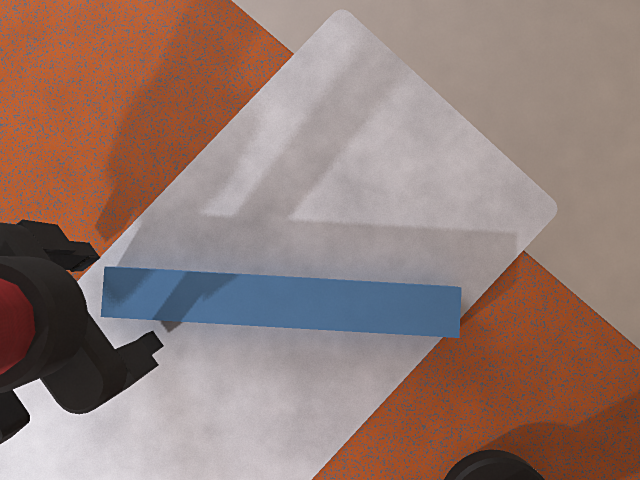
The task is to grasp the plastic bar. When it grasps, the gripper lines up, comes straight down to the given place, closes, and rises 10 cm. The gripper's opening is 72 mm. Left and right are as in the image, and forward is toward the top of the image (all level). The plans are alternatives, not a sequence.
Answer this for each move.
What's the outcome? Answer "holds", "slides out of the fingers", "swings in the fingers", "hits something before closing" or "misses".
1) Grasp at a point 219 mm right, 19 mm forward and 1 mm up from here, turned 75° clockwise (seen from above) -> hits something before closing
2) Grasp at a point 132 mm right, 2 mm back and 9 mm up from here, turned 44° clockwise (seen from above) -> holds
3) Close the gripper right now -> slides out of the fingers
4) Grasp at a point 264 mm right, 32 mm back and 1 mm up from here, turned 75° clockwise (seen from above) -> slides out of the fingers
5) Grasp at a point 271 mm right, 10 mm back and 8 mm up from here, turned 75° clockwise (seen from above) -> slides out of the fingers
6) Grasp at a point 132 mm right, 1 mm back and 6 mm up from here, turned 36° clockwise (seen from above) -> holds
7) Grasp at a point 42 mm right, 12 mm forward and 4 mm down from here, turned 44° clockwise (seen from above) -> holds
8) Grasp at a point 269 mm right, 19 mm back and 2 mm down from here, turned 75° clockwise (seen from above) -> slides out of the fingers
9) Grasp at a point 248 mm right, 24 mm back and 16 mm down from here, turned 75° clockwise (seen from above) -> hits something before closing
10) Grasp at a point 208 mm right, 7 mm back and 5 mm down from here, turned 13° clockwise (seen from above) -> swings in the fingers
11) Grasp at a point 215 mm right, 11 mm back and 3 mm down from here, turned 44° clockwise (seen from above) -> holds
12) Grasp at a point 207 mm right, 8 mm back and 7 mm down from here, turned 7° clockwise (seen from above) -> swings in the fingers
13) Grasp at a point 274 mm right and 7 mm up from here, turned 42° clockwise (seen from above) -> swings in the fingers
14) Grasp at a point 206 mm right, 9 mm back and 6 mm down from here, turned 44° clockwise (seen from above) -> holds
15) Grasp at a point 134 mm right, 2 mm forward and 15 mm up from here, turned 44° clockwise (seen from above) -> misses
